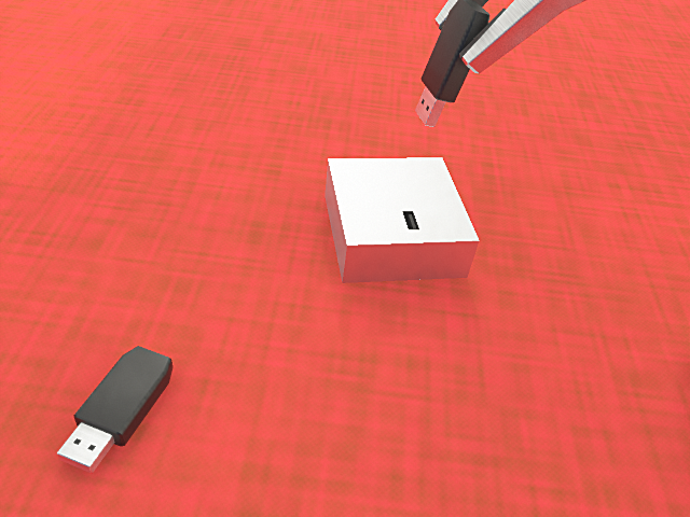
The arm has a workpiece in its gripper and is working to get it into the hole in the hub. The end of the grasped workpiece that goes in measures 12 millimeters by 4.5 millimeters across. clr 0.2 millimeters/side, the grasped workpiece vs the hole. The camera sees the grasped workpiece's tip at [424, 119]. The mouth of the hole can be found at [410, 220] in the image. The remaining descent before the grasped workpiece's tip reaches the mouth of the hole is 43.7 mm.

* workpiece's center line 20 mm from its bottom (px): [445, 71]
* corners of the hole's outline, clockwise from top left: [402, 211], [413, 211], [419, 229], [408, 230]
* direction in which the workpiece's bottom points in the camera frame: [-0.32, 0.76, 0.57]
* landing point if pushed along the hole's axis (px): [406, 205]
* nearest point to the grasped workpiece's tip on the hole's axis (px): [429, 132]

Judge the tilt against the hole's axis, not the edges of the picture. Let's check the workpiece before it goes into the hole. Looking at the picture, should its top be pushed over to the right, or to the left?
Left

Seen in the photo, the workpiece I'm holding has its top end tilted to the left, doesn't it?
No

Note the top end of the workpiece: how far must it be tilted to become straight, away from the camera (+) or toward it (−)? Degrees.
-9°

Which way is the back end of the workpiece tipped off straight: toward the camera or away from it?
The back end is tipped away from the camera.

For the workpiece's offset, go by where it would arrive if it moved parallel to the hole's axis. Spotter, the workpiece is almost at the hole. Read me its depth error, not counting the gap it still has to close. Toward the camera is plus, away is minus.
-9 mm

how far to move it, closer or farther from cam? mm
closer, 9 mm

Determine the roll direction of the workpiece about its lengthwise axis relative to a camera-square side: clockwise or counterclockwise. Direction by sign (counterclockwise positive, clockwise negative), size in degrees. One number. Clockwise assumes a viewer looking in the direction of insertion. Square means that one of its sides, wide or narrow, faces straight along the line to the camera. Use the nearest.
30
